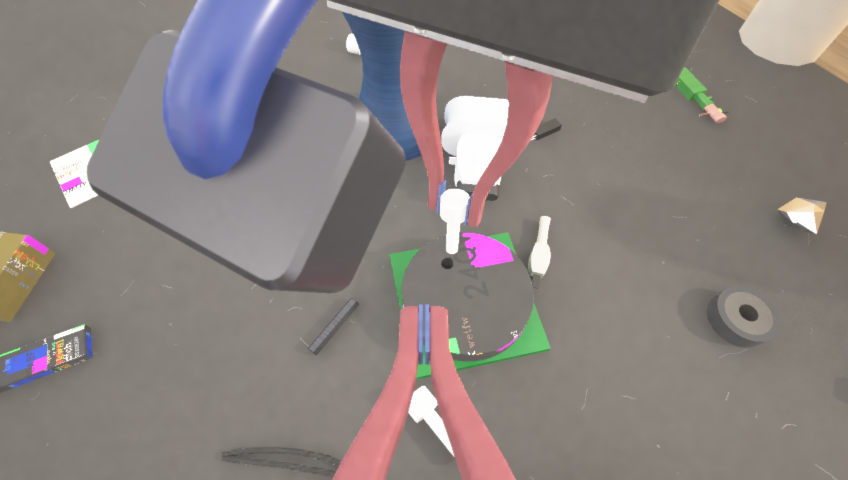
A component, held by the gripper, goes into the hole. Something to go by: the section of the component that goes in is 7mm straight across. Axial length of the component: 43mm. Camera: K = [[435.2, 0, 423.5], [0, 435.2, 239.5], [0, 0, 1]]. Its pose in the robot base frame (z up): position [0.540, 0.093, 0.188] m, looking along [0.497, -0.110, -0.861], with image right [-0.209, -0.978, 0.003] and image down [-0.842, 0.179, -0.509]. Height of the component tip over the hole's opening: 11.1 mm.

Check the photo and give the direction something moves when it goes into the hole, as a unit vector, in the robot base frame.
[0.00, 0.00, -1.00]

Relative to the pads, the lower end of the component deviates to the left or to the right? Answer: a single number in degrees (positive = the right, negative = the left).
2

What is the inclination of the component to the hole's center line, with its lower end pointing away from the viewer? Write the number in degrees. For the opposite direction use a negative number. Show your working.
Lower end at (451, 249)
30 mm back along its center line: (454, 215)
If it were straight, that would be at (455, 222)
The difference has a component of 7.2 px away from the viewer
At about 1.54 px/mm, that's 7.2 / 1.54 = 4.7 mm
Its top leans asin(4.7 / 30) = 9° that way, so its lower end points toward the viewer
=> -9

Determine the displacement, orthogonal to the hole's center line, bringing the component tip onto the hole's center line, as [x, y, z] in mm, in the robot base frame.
[-2.8, 2.9, 0.0]

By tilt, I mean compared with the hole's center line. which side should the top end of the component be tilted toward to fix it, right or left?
right

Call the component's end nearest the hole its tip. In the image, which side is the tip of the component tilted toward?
Right

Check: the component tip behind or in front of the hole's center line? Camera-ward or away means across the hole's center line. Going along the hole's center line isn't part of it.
Behind

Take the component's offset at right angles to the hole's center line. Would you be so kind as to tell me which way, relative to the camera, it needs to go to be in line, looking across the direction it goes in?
Toward the camera

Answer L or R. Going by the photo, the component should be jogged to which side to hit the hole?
L

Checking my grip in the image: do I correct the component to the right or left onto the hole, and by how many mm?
Left, 1.8 mm

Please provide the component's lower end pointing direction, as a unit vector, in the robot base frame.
[-0.16, 0.02, -0.99]

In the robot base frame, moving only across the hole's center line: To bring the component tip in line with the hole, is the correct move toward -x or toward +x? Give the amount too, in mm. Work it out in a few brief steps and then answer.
Move to the right ≈ -1.8 mm, along [-0.33, -0.94, 0.00]
Move away from the viewer ≈ -3.6 mm, along [0.94, -0.33, 0.00]
x: -1.8 × -0.33 + -3.6 × 0.94 = -2.8 mm
=> -x, 2.8 mm

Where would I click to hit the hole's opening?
(447, 262)

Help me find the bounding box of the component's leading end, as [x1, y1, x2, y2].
[446, 244, 457, 253]

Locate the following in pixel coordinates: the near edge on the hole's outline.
(446, 268)

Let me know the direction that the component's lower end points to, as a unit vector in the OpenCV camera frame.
[0.01, 0.64, 0.77]

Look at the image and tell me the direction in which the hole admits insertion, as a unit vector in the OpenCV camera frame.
[0.00, 0.51, 0.86]

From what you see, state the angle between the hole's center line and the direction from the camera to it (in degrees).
28°

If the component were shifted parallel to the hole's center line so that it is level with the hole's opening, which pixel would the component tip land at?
(450, 258)
